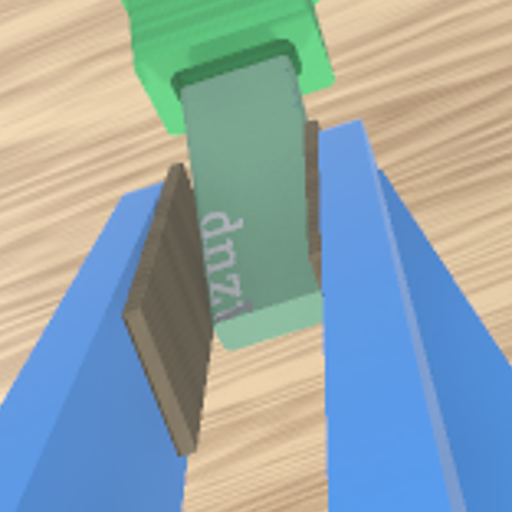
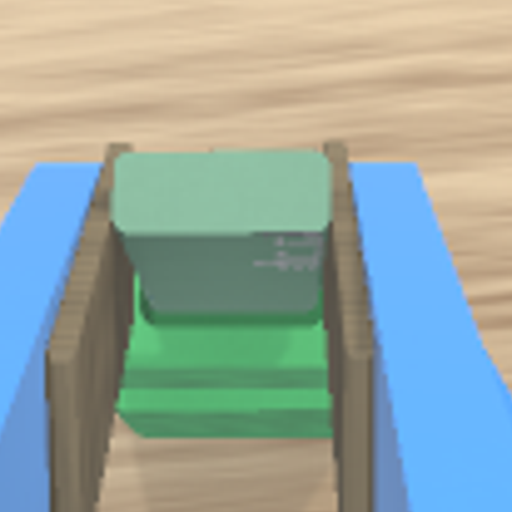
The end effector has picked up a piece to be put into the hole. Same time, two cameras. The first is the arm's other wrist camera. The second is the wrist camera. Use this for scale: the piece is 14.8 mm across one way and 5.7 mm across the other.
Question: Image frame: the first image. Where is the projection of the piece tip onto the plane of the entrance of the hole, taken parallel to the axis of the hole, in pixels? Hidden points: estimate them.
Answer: (237, 75)
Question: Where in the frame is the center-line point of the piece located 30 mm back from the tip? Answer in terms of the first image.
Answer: (274, 269)
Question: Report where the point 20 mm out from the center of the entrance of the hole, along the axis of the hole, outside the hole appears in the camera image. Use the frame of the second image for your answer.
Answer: (228, 243)
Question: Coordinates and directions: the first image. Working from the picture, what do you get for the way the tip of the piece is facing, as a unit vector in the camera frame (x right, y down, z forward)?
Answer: [-0.17, -0.67, 0.73]
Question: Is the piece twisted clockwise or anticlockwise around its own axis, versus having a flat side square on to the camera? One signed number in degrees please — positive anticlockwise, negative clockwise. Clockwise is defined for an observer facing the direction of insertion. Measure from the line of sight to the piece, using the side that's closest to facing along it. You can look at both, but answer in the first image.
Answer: 9.9
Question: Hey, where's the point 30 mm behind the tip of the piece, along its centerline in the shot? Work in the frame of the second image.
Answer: (224, 211)
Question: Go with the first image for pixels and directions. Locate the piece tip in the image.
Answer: (239, 86)
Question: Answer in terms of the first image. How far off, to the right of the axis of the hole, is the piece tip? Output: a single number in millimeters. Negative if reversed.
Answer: 0
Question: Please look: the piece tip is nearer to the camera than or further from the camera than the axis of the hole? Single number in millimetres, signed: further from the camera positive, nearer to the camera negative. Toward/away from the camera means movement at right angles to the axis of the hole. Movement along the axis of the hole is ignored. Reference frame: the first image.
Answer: 0
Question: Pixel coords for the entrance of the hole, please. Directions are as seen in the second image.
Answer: (233, 284)
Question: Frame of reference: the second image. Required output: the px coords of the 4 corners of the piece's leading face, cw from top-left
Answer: (149, 248), (317, 247), (318, 311), (148, 312)
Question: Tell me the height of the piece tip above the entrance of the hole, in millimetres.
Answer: 2 mm
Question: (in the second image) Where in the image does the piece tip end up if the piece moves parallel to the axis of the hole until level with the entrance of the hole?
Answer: (233, 283)
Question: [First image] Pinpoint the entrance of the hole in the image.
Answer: (237, 75)
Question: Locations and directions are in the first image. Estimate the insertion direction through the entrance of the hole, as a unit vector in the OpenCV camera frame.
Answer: [-0.17, -0.67, 0.73]
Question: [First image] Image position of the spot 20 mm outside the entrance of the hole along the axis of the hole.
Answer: (259, 188)
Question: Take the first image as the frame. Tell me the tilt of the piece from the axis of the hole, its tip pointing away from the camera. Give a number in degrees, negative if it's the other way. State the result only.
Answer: 0.0
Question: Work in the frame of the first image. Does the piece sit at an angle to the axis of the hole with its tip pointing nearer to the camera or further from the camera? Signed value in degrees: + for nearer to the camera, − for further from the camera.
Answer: 0.0
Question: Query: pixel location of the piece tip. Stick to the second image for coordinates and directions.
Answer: (233, 279)
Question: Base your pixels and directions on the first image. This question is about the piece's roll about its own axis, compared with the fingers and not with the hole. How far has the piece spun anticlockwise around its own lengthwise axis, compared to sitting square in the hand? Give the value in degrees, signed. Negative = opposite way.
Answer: 0.0
